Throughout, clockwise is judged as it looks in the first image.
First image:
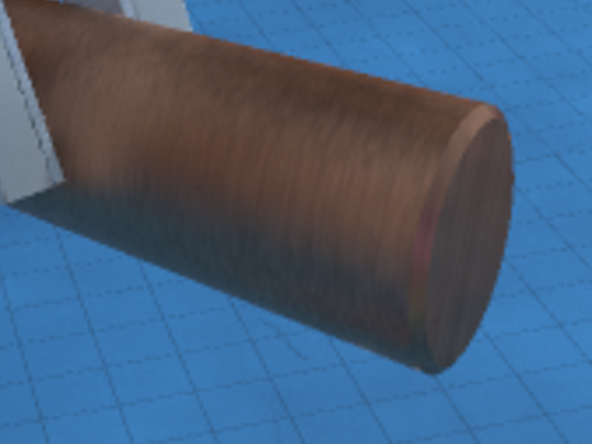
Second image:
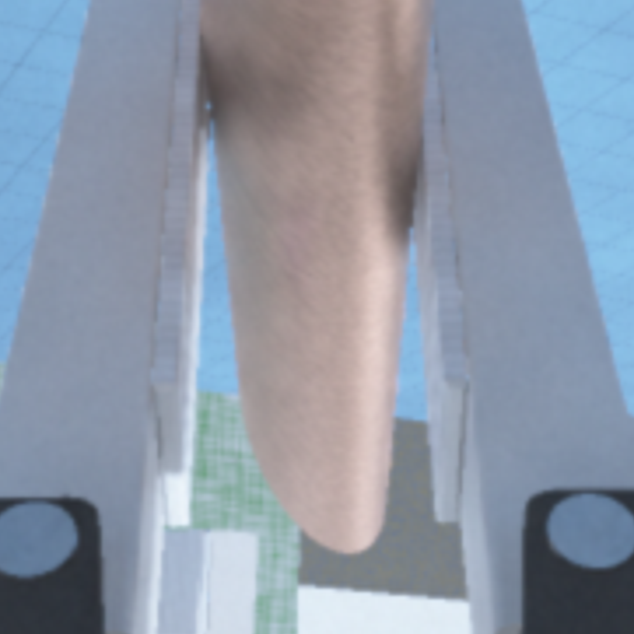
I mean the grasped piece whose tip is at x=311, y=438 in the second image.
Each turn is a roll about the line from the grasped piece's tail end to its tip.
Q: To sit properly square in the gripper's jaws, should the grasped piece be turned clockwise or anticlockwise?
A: anticlockwise
